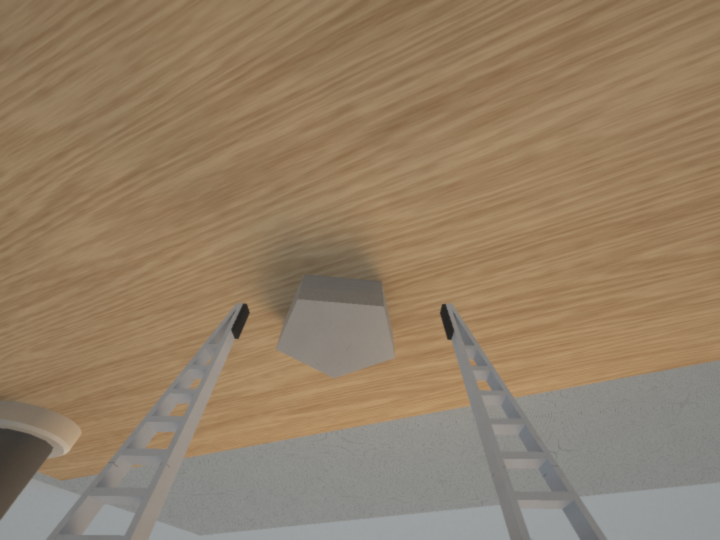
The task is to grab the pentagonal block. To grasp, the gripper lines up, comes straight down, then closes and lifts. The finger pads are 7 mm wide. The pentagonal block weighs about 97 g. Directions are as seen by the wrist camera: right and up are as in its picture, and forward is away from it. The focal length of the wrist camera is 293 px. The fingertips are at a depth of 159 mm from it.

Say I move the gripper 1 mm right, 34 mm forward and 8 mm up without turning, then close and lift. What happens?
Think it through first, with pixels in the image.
Open fingertips: (269, 289) and (427, 289)
Their height above the table: 5 mm
Way in: clear.
The fingers overlap it by 18 mm from their tips.
Width at the pads: 56 mm
Once gripped, the pads press on it about 20° from head-on.
Weight: about 97 g
Center of mass: (338, 327), 31 mm horizontally from the middle of where it's gripped
The pads can hold that.
Answer: It's held firmly, and lifts cleanly.

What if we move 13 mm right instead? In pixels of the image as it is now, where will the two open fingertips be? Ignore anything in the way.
(272, 307) and (464, 308)

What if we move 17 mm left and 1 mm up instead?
(216, 306) and (408, 307)

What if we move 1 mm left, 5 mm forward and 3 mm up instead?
(249, 300) and (436, 301)
